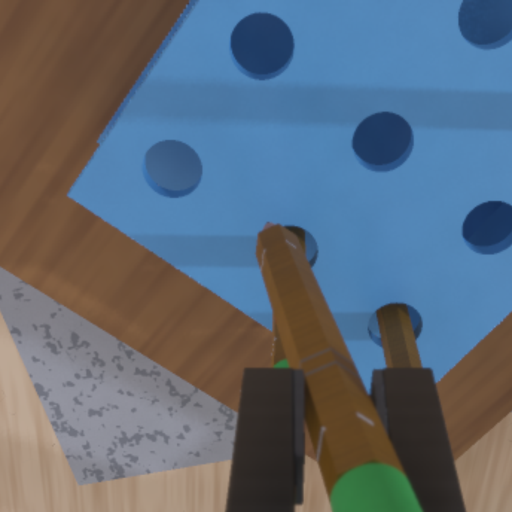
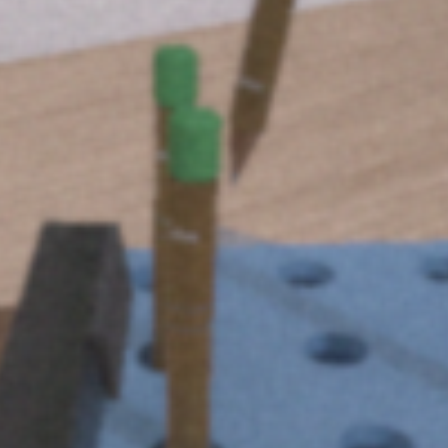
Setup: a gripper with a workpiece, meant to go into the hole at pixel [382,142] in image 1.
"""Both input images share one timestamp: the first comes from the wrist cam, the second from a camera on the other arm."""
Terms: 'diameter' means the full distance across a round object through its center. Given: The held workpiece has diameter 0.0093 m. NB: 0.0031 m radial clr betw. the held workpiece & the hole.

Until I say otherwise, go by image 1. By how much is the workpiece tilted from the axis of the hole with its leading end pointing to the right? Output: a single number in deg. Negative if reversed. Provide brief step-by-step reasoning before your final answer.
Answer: Leading end at x=268, y=223
50 mm back along its center line: x=300, y=310
If it were straight, that would be at x=264, y=340
The difference has a component of 40.7 px to the right
At about 5.81 px/mm, that's 40.7 / 5.81 = 7.0 mm
Its back end leans asin(7.0 / 50) = 8° that way, so its leading end points to the left
=> -8

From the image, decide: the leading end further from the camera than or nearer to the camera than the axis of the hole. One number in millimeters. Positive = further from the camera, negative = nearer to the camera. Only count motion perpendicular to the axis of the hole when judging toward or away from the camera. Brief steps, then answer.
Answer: Image 1: leading end at x=268, y=223, hole at x=382, y=142
Image 2: leading end at x=232, y=184, hole at x=336, y=348
Let g be the gap along the axis, d the offset away from image 1's camera, and s the offset to the right in image 1
s ≈ -29.1 mm
In image 1 it looks 8.5 mm out along the axis: 0.33 g + 0.93 d + 0.18 s = 8.5
In image 2 it looks 35.3 mm out along the axis: 0.86 g - 0.45 d - 0.25 s = 35.3
Solving: g = 34.0 mm, d = 2.7 mm
=> 2.7

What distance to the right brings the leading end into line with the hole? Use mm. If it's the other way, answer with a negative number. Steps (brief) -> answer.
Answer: Leading end at x=268, y=223, hole at x=382, y=142
Gap along the axis ≈ 34.1 mm
Pushed straight in, it lands at x=269, y=169
Its miss has a component of 115.6 px to the left
Scale that way ≈ 3.97 px/mm
Offset = 115.6 / 3.97 = 29.1 mm
=> 29.1

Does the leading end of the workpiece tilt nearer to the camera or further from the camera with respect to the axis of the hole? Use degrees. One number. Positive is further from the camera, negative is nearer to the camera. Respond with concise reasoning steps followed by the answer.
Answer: Leading end at x=268, y=223
50 mm back along its center line: x=300, y=310
If it were straight, that would be at x=264, y=340
The difference has a component of 22.3 px nearer to the camera
At about 5.05 px/mm, that's 22.3 / 5.05 = 4.4 mm
Its back end leans asin(4.4 / 50) = 5° that way, so its leading end points further from the camera
=> 5
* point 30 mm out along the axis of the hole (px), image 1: x=396, y=186
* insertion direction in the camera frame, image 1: [0.01, -0.53, 0.85]
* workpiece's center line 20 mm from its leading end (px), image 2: x=251, y=104
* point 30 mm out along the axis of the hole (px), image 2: x=346, y=232
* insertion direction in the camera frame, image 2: [-0.06, 0.91, 0.40]
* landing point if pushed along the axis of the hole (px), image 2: x=227, y=314
